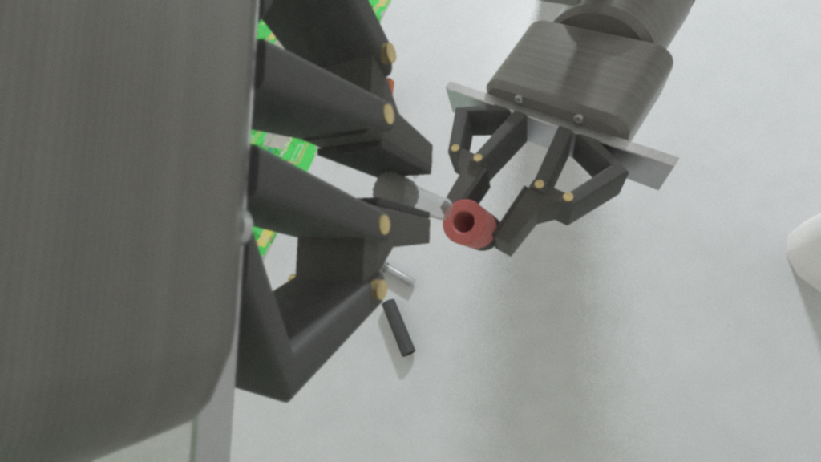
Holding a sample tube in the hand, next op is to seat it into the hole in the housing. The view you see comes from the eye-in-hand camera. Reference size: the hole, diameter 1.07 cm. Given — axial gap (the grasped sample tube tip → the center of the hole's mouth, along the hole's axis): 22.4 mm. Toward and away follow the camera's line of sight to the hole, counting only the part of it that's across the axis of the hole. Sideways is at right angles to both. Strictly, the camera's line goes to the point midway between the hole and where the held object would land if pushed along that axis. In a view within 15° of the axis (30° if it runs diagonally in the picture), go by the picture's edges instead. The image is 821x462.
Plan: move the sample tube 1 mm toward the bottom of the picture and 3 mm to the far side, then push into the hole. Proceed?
No. That move goes the wrong way. Tilt the sample tube's back end 4° toward the top of the picture, pivoting on its tip. Shift the sample tube 1 mm toward the bottom of the picture and 3 mm to the near side. Then slide it straight in.
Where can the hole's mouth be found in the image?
(463, 221)
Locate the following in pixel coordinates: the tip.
(443, 209)
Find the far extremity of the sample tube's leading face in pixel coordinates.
(434, 204)
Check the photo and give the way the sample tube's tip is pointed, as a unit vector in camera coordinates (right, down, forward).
[0.45, 0.07, 0.89]
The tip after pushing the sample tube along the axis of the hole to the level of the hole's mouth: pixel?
(459, 217)
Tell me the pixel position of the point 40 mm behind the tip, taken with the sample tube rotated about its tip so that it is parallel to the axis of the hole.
(399, 185)
